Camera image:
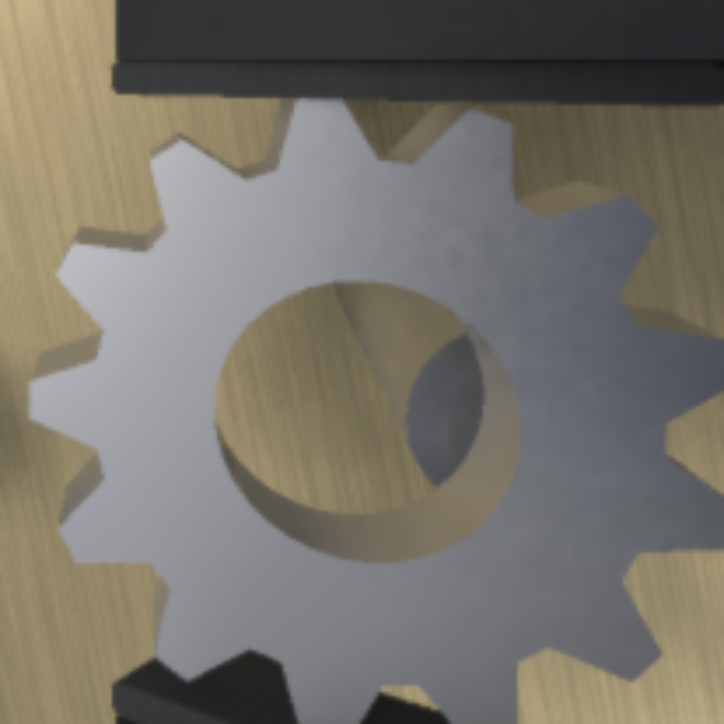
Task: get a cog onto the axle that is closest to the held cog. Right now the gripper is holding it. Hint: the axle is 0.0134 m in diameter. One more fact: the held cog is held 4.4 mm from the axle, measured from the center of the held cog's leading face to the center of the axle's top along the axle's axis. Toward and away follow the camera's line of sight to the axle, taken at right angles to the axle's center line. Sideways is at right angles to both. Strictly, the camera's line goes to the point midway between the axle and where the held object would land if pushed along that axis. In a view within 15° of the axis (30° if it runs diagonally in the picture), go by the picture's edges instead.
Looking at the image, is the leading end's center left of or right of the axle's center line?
left
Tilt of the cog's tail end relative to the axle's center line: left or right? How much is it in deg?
right, 3°
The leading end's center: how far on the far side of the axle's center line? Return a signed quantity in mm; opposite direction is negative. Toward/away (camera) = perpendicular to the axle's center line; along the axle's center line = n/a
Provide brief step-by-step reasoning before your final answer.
Leading end at [342, 386], axle at [530, 437]
Gap along the axis ≈ 4.4 mm
Pushed straight on, it lands at [333, 363]
Its miss has a component of 143.3 px towards the camera
Scale that way ≈ 16.21 px/mm
Offset = 143.3 / 16.21 = 8.8 mm
=> -8.8
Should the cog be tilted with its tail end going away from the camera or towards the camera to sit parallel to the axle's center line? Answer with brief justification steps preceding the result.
If it were straight, the cog would be seen about 20° from end-on
It's seen about 15° from end-on
Its tail end leans 20 - 15 = 5° towards the camera, so its leading end points away from the camera
=> away
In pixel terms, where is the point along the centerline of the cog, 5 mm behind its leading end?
[354, 407]
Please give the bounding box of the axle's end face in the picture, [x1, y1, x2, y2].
[447, 363, 617, 509]
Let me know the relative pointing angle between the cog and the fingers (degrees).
61°
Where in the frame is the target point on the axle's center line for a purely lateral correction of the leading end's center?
[550, 464]
